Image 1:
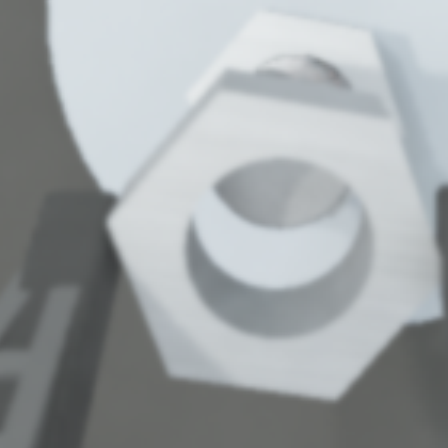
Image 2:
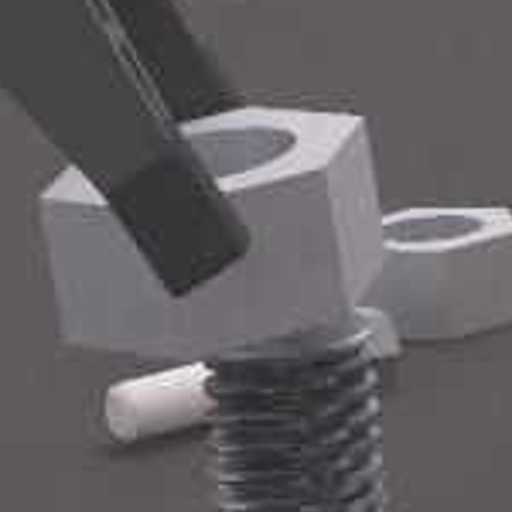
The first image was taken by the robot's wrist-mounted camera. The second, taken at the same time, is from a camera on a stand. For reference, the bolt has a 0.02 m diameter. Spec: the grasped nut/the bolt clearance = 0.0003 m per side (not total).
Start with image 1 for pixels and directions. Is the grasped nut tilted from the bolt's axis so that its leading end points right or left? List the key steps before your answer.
Leading end at (278, 207)
10 mm back along its center line: (279, 230)
If it were straight, that would be at (273, 223)
The difference has a component of 6.1 px right
At about 8.81 px/mm, that's 6.1 / 8.81 = 0.7 mm
Its tail end leans asin(0.7 / 10) = 4° that way, so its leading end points left
=> Left

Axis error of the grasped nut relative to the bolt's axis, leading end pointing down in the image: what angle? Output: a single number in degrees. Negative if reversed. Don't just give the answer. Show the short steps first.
Leading end at (278, 207)
10 mm back along its center line: (279, 230)
If it were straight, that would be at (273, 223)
The difference has a component of 7.8 px down in the image
At about 8.68 px/mm, that's 7.8 / 8.68 = 0.9 mm
Its tail end leans asin(0.9 / 10) = 5° that way, so its leading end points up in the image
=> -5

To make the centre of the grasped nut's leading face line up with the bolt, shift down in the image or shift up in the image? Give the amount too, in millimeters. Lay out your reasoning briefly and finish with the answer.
Leading end at (278, 207), bolt at (280, 154)
Gap along the axis ≈ 3.6 mm
Pushed straight on, it lands at (279, 202)
Its miss has a component of 47.8 px down in the image
Scale that way ≈ 7.92 px/mm
Offset = 47.8 / 7.92 = 6.0 mm
=> 6.0 mm up
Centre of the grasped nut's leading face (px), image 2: (230, 302)
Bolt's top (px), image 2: (286, 330)
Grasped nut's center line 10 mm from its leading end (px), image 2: (214, 216)
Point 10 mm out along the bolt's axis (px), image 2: (280, 241)
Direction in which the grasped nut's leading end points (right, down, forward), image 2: [0.14, 0.98, 0.17]
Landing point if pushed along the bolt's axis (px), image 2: (232, 333)

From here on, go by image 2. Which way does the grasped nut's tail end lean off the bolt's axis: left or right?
Left

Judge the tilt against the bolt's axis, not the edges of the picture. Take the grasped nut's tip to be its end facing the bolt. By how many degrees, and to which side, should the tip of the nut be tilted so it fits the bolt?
6° to the left
